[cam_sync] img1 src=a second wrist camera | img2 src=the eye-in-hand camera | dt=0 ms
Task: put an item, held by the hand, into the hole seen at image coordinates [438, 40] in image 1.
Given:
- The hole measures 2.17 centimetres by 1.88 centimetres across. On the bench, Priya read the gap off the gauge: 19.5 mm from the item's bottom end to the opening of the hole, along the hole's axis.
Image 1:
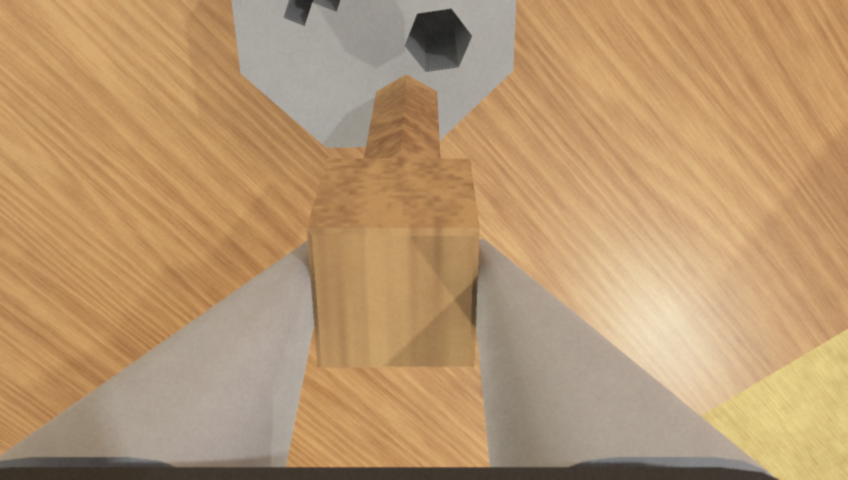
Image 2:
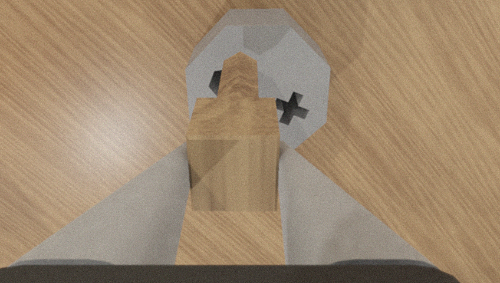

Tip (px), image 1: (406, 108)
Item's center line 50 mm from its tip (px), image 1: (402, 173)
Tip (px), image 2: (240, 69)
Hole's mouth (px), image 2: (225, 84)
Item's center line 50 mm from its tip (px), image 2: (238, 105)
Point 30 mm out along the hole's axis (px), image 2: (222, 103)
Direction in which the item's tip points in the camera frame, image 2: [0.00, -0.47, 0.88]
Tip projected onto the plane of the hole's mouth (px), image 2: (241, 59)
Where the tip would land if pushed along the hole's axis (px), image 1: (408, 89)
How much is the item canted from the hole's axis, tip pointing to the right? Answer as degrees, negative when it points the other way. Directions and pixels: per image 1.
0
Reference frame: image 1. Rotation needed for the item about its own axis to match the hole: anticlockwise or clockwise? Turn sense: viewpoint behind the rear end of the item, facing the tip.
Clockwise
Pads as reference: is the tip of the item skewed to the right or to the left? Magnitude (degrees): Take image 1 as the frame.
0 degrees
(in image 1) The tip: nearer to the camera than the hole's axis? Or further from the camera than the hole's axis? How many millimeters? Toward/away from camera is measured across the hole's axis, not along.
Further, 15.9 mm
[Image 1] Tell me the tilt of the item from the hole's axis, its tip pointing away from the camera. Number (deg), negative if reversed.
0
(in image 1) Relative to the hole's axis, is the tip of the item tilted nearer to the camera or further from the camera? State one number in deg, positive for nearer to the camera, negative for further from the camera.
0
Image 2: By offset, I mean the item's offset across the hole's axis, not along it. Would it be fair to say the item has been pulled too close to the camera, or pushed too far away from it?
pulled
